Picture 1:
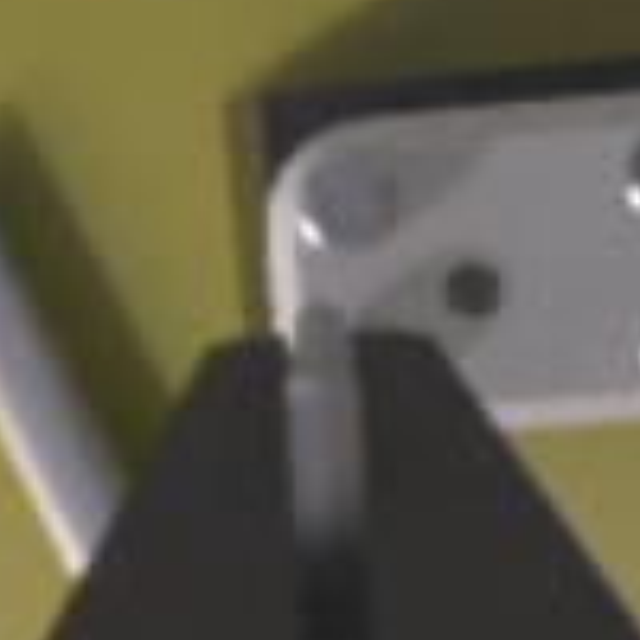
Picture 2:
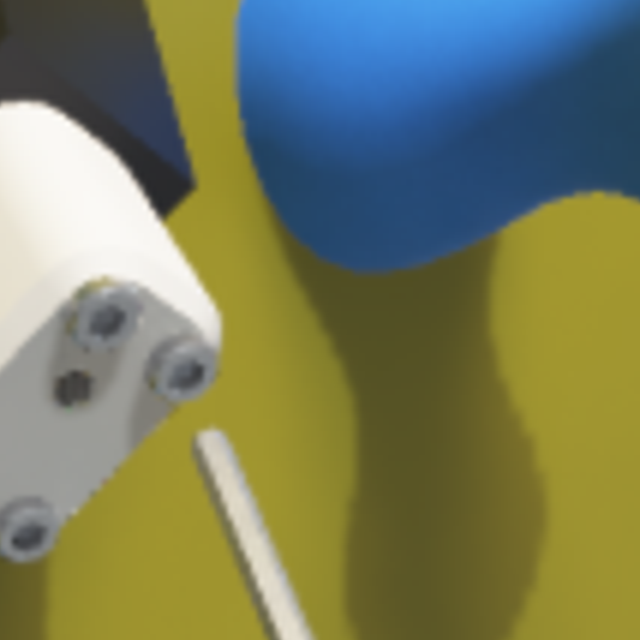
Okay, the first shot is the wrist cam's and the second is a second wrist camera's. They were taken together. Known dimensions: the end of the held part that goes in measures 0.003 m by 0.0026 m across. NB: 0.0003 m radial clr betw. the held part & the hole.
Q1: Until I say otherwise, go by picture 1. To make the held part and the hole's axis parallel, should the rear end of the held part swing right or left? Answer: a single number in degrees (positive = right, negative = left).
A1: -6.3
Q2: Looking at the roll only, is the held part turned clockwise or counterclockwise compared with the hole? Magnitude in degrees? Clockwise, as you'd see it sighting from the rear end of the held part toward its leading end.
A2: Unclear from this view: somewhere between 26.0° clockwise and 4.0° counterclockwise. A closer look or another angle would help.
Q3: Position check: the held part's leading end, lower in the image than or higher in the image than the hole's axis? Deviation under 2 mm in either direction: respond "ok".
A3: ok
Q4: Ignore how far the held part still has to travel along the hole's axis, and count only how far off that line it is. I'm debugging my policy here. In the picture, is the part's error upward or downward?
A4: Downward
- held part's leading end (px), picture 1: (318,324)
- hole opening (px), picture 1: (471,292)
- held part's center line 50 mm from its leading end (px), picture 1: (323,414)
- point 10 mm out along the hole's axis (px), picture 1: (462,304)
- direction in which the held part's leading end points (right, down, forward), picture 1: [0.04, 0.00, 1.00]
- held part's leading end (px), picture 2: (207,441)
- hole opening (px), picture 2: (74,389)
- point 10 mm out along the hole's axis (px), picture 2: (114,463)
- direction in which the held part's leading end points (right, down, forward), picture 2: [-0.31, -0.76, 0.57]
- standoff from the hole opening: 1.6 cm
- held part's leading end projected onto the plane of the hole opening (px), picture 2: (137,323)
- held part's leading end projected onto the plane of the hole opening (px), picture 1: (346,303)
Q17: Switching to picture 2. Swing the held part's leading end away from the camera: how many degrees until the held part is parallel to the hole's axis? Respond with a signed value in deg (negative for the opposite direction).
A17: 2.5
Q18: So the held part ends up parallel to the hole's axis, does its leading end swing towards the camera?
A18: no
